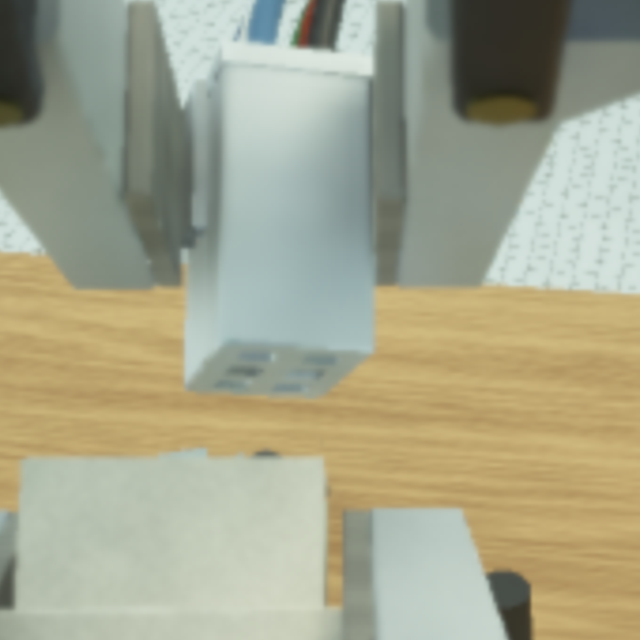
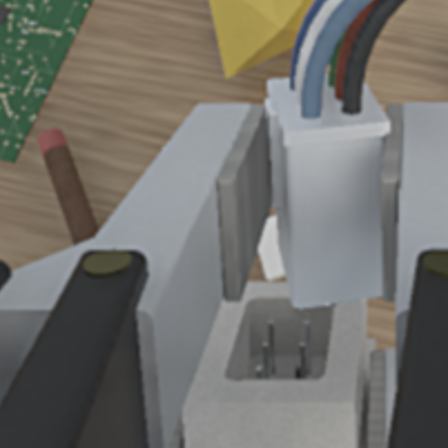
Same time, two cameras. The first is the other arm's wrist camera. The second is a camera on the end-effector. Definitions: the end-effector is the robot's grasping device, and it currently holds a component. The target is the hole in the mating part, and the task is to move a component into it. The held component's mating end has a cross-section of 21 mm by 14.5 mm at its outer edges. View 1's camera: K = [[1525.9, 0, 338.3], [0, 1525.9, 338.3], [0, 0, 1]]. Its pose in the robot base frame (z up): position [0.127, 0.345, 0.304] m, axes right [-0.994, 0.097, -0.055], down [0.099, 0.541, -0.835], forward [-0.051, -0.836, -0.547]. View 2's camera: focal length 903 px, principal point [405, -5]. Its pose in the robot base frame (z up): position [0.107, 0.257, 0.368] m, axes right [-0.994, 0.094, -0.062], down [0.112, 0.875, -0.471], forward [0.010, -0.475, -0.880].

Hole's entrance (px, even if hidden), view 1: [190, 487]
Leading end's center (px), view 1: [274, 373]
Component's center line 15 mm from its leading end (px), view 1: [275, 223]
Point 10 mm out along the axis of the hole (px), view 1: [192, 381]
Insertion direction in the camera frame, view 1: [0.00, 0.97, -0.25]
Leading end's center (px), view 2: [329, 267]
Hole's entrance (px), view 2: [283, 336]
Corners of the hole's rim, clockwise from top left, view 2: [248, 297], [336, 297], [324, 380], [222, 380]
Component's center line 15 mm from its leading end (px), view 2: [327, 180]
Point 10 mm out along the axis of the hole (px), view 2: [280, 280]
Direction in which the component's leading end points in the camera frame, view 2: [0.01, 0.97, 0.24]
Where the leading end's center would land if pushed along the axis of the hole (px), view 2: [331, 329]
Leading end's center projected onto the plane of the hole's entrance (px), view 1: [274, 490]

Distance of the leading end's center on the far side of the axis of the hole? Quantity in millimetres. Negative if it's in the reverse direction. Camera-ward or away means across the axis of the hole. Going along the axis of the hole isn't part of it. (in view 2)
0.8

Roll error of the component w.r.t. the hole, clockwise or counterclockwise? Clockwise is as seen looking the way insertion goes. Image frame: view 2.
Counterclockwise

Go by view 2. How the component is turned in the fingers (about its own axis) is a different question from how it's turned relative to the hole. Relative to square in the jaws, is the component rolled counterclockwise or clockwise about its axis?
Counterclockwise
